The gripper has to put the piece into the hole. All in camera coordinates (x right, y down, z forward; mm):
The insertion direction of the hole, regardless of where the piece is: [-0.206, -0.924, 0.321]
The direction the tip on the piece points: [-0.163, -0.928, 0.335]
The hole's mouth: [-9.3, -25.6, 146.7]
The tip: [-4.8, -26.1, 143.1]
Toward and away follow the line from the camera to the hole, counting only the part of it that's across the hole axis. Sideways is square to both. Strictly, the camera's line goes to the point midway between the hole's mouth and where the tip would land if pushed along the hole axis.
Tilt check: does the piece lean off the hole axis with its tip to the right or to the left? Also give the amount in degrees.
Right, 2°
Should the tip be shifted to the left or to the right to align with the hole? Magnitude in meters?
Left, 0.0044 m
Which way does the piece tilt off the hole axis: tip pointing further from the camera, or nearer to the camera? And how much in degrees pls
Further, 1°
